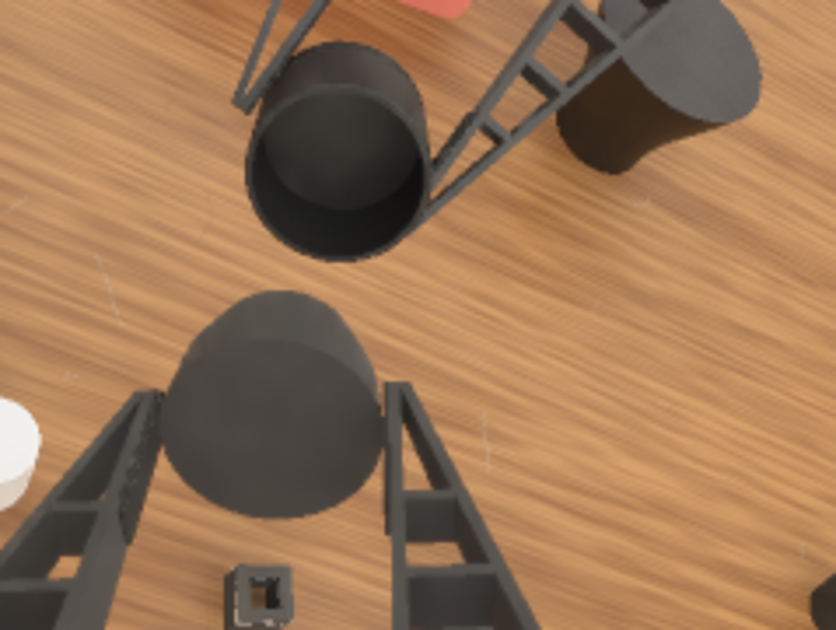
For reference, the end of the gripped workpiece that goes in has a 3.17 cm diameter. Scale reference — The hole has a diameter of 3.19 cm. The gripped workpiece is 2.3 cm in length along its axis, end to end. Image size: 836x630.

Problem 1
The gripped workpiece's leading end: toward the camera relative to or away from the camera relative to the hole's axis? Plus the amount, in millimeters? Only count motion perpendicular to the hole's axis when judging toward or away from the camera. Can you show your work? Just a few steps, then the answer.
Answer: Leading end at [284, 354], hole at [338, 178]
Gap along the axis ≈ 30.6 mm
Pushed straight in, it lands at [296, 272]
Its miss has a component of 98.5 px away from the camera
Scale that way ≈ 4.88 px/mm
Offset = 98.5 / 4.88 = 20.2 mm
Final answer: away, 20.2 mm

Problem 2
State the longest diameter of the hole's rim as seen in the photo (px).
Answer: 174 px

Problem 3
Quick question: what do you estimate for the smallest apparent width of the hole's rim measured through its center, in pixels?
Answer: 163 px

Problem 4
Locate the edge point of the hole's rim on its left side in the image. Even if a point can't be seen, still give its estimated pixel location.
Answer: [251, 166]

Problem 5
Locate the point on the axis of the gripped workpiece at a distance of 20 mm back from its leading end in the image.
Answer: [274, 423]

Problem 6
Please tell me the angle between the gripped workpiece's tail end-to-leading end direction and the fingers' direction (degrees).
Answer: 0°

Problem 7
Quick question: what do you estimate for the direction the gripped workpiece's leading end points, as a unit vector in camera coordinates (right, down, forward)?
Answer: [-0.03, -0.56, 0.83]
